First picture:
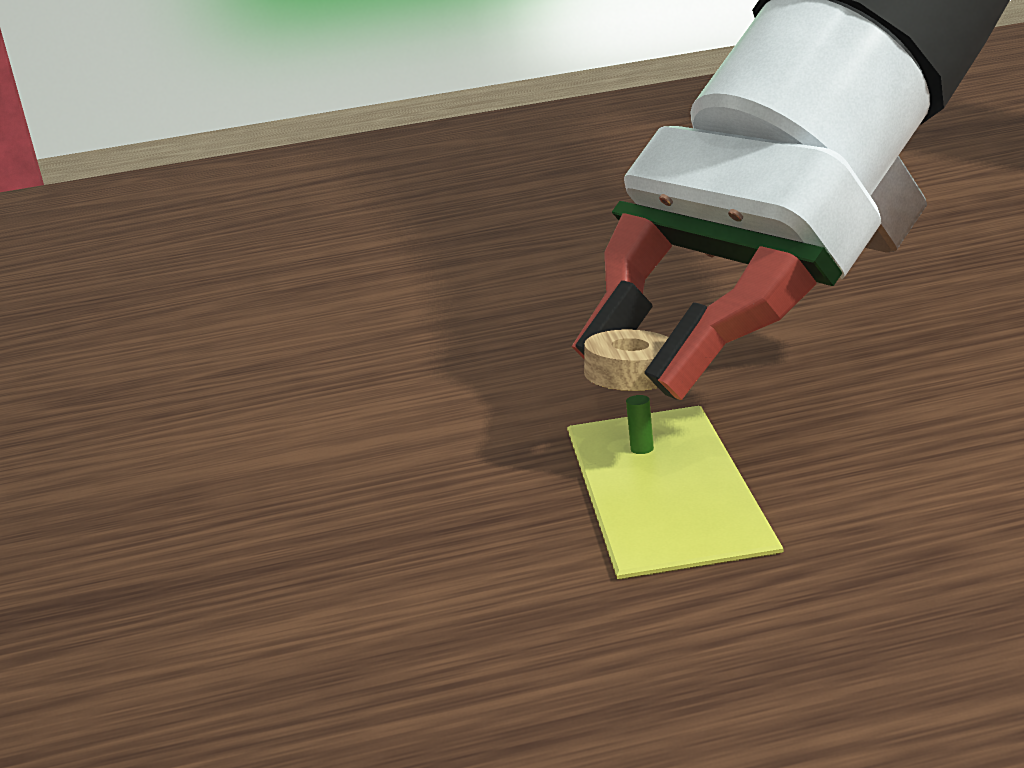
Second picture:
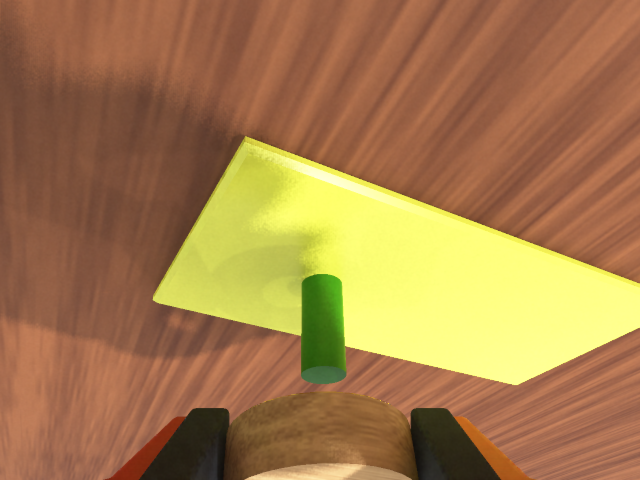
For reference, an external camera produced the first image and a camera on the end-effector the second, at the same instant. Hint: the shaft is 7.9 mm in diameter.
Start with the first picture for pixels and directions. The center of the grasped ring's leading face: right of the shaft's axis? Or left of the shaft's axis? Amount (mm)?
Left, 1.9 mm
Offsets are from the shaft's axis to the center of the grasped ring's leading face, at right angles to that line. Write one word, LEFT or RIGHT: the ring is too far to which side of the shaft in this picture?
LEFT
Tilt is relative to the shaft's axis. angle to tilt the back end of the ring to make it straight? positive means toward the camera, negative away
+3°
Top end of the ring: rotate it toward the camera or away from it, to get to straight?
Toward
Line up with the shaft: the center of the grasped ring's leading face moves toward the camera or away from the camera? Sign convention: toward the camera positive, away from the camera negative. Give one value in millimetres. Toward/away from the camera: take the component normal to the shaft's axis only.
-0.2
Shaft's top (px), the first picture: (637, 400)
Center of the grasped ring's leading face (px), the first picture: (629, 374)
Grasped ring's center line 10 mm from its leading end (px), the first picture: (630, 346)
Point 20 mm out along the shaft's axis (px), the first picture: (632, 345)
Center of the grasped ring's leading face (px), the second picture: (318, 435)
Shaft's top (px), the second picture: (323, 375)
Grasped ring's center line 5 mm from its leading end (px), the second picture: (319, 465)
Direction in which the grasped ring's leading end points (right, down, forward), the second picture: [-0.04, -0.72, 0.69]
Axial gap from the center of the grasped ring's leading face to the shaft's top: 9.7 mm
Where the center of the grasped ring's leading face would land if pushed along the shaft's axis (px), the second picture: (317, 379)
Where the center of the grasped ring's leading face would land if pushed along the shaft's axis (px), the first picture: (632, 400)
